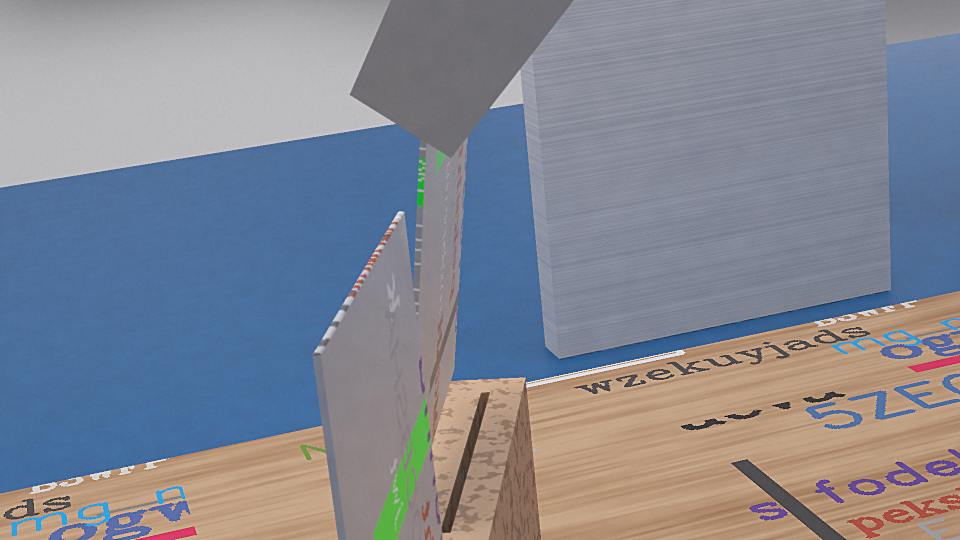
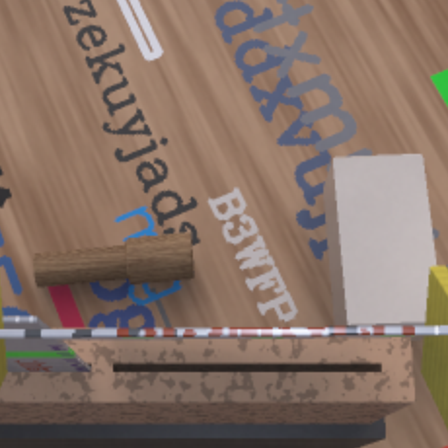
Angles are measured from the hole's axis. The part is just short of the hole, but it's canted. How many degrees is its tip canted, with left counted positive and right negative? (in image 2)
-4.3°
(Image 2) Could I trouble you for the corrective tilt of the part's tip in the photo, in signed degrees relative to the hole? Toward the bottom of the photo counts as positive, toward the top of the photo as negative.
+9.5°
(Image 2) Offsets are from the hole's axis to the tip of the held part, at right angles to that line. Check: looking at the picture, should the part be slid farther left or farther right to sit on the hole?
Farther right
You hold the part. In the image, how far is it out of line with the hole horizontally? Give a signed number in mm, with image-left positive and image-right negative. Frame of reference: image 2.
+0.6 mm
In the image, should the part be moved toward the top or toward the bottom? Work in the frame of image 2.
Bottom
